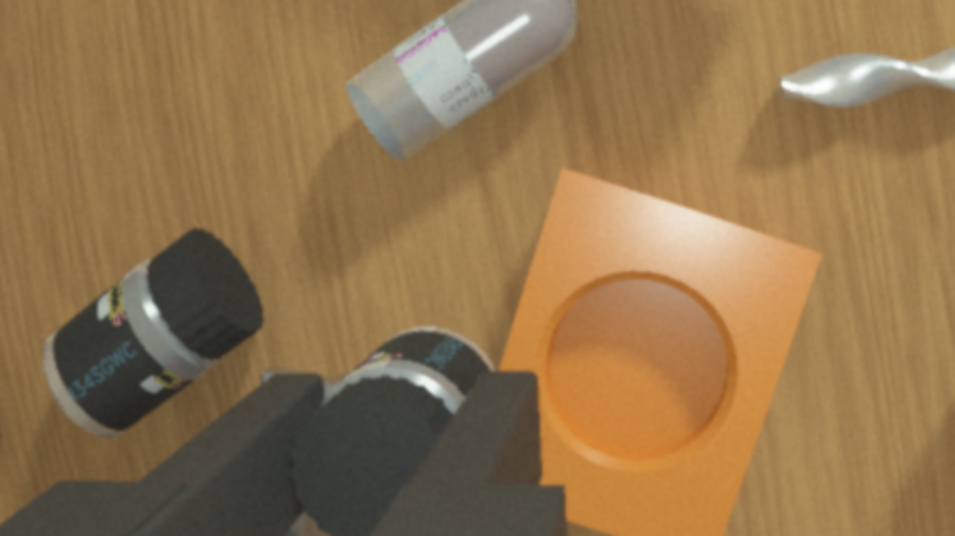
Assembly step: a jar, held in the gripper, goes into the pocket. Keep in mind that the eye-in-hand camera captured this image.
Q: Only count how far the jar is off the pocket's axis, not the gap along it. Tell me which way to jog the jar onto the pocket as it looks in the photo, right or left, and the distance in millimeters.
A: Right, 40.4 millimeters

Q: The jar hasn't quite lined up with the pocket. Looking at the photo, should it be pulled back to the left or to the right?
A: It should be pulled back to the right.

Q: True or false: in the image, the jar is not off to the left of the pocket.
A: False

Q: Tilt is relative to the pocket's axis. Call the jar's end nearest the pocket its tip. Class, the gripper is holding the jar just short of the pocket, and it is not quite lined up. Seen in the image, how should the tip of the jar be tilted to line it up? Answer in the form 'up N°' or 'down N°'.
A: down 6.1°

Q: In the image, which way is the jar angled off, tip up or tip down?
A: Tip up

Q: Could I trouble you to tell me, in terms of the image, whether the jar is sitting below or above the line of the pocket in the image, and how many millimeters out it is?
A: Below, 2.2 mm

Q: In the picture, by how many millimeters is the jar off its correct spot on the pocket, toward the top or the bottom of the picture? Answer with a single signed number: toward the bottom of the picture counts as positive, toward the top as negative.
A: +2.2 mm

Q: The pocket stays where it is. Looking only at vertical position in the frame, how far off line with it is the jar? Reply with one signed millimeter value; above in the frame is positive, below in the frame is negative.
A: -2.2 mm
